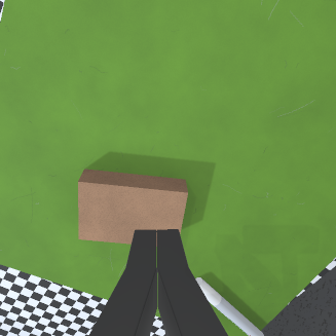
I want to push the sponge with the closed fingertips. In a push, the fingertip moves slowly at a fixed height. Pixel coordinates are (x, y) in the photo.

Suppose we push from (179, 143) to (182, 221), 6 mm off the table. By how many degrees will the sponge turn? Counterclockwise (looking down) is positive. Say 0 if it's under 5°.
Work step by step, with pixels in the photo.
In the photo, it goes mostly down.
The center of mass is at (131, 209). Projected to the push's height, it's at (132, 205).
The push's line passes right of the center of mass.
Pushing down, right of the center of mass, turns it clockwise.
Answer: -42
